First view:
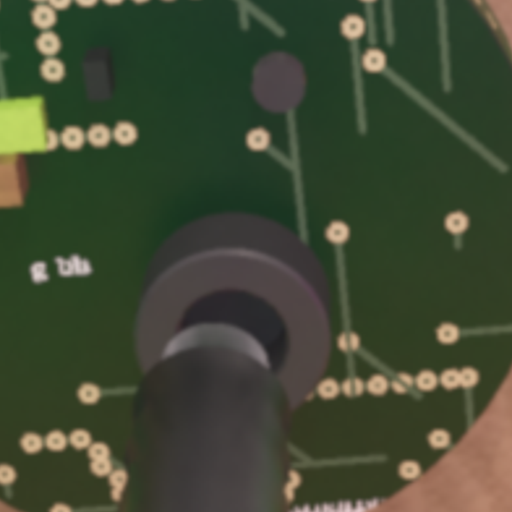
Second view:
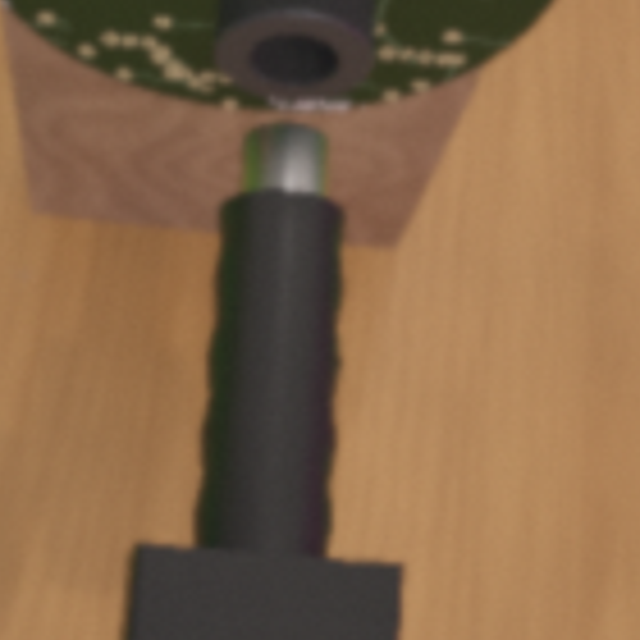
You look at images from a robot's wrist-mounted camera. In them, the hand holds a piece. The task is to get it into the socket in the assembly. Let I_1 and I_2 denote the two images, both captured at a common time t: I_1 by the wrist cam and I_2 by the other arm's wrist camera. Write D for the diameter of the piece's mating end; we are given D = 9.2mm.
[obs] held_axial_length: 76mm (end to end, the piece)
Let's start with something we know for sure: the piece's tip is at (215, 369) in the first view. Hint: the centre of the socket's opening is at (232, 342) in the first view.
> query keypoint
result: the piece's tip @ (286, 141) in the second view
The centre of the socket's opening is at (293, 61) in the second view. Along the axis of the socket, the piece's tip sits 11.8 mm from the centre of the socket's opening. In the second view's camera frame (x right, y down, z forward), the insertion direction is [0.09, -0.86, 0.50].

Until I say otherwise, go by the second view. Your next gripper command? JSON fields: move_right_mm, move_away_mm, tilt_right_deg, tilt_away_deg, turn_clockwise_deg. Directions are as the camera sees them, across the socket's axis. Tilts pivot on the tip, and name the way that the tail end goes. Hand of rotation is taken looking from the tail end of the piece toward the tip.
{"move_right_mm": 0.3, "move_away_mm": 2.9, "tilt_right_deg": 0, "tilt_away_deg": -3, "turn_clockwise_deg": 0}
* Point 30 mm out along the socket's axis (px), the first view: (216, 500)
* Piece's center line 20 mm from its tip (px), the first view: (205, 492)
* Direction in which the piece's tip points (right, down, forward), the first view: [-0.05, -0.55, 0.83]
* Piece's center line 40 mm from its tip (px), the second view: (261, 538)
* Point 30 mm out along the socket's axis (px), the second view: (280, 318)
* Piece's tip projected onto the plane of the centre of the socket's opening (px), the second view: (291, 46)
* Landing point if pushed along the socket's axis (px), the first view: (221, 314)
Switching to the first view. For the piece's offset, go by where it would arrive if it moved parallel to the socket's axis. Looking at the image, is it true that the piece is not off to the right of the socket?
Yes
